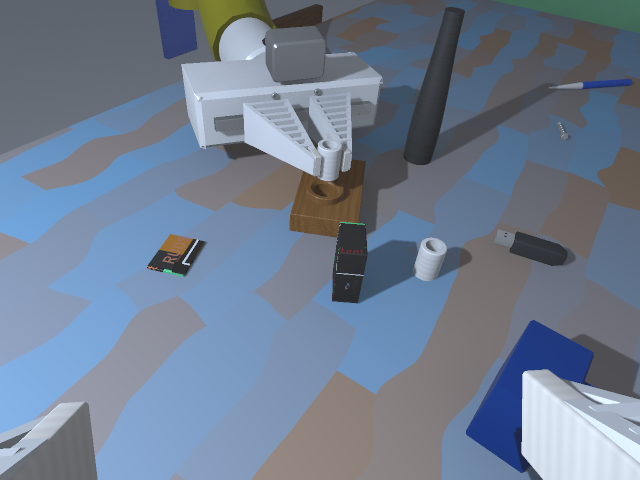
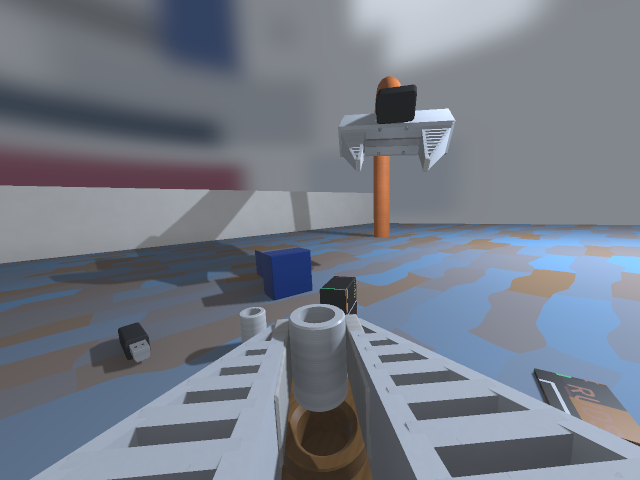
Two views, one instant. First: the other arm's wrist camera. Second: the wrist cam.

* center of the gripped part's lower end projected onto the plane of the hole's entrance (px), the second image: (322, 422)
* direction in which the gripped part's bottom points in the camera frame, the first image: [-0.08, 0.74, 0.67]
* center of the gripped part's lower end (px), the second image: (320, 388)
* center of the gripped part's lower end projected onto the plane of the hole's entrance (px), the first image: (325, 187)
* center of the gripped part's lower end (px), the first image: (327, 174)
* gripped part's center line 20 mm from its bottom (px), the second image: (317, 325)
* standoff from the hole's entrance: 11 mm
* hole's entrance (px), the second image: (323, 421)
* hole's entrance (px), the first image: (325, 187)
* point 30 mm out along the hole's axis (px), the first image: (329, 151)
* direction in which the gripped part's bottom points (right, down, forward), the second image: [0.05, 0.99, 0.13]
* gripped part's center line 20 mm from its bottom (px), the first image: (329, 149)

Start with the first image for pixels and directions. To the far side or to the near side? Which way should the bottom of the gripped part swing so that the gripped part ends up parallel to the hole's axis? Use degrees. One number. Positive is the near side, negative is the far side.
0.2
